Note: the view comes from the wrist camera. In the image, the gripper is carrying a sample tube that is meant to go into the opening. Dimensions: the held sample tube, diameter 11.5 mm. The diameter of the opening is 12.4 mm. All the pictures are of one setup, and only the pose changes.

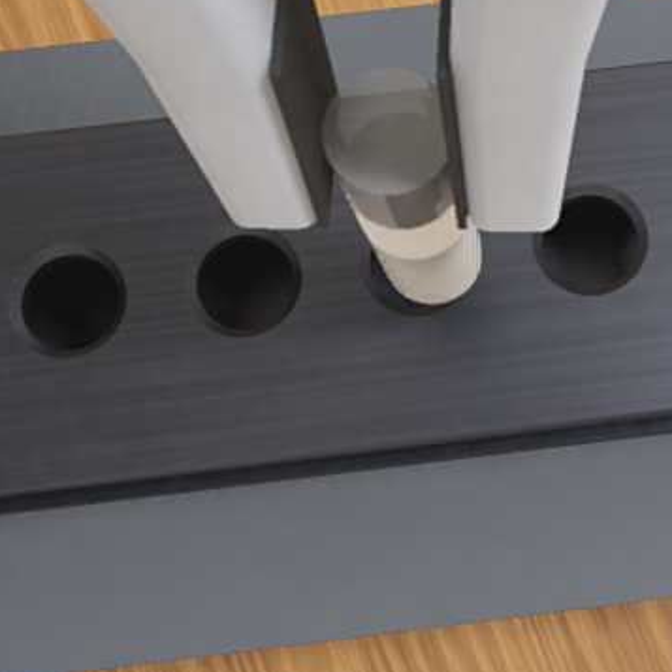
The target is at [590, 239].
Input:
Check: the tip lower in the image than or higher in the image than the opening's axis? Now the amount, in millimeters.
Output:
Lower, 6 mm
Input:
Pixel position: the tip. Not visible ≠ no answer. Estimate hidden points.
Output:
[433, 257]
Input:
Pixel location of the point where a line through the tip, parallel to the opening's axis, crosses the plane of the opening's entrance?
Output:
[442, 283]

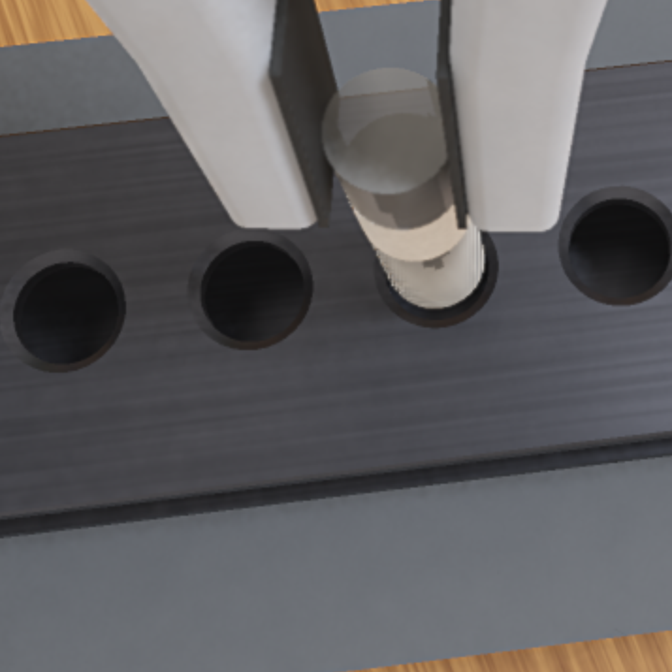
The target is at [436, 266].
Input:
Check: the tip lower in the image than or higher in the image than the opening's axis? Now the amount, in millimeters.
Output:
0 mm
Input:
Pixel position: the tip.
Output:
[435, 262]
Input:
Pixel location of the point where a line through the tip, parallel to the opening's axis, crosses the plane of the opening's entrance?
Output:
[437, 267]

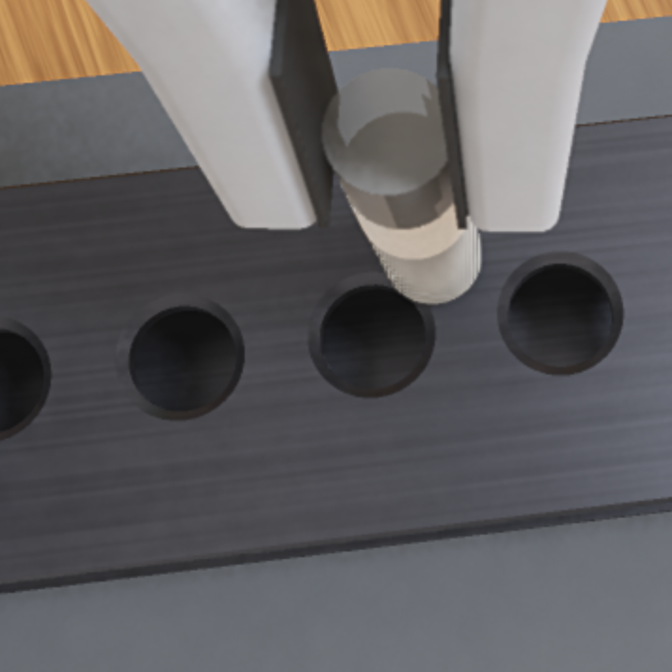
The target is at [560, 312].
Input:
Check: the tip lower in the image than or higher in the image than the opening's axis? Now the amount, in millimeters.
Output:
Higher, 6 mm
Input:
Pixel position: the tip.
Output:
[433, 257]
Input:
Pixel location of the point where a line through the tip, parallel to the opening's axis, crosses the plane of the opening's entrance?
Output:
[433, 258]

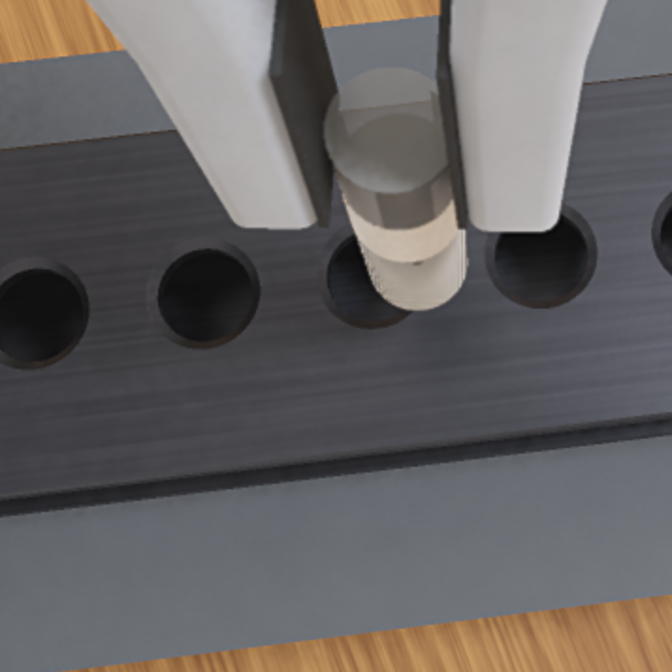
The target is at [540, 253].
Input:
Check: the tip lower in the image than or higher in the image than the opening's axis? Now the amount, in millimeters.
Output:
Lower, 6 mm
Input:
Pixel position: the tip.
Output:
[418, 264]
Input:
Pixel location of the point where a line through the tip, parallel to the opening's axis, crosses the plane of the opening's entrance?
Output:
[432, 298]

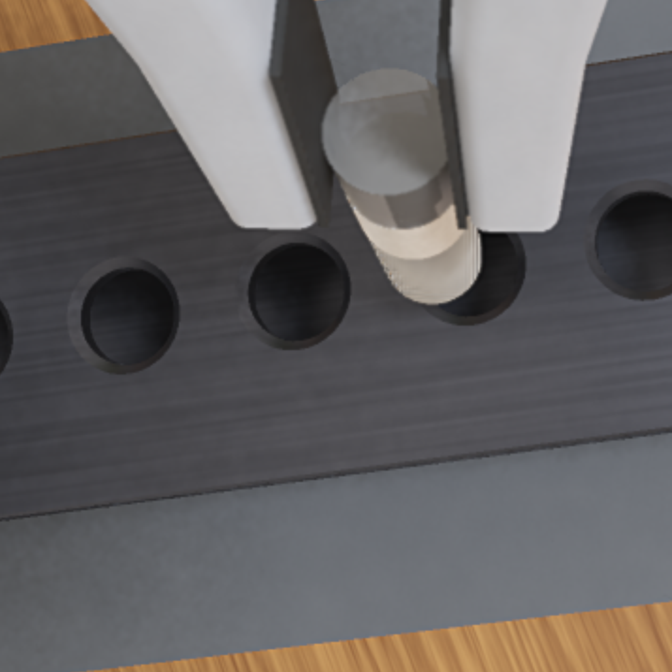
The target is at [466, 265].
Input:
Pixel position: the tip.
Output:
[433, 257]
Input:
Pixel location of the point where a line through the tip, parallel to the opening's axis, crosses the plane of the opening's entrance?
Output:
[448, 265]

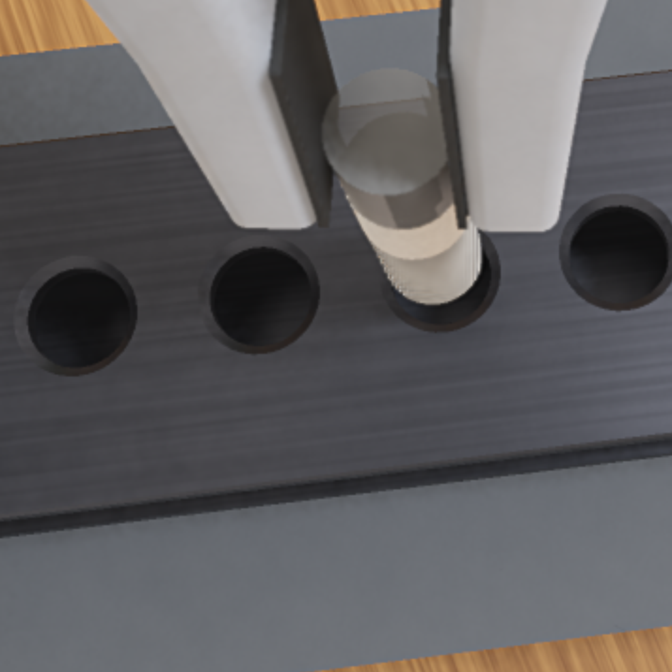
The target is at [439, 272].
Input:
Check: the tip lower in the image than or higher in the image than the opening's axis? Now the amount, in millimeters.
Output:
0 mm
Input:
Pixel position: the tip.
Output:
[433, 257]
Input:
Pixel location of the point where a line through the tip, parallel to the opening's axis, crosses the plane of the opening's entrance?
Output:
[438, 271]

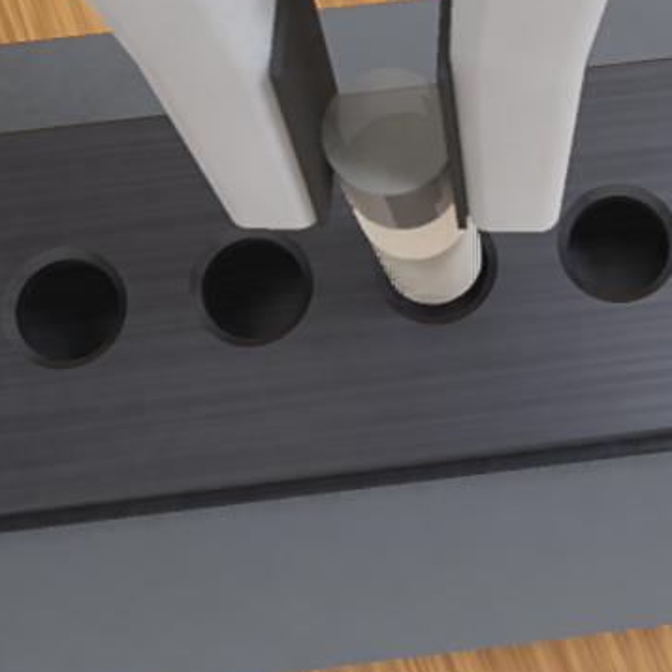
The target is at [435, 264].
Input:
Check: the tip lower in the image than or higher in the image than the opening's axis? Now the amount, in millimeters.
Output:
0 mm
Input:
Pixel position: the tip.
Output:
[433, 257]
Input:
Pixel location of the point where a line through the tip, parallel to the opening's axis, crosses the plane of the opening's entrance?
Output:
[435, 264]
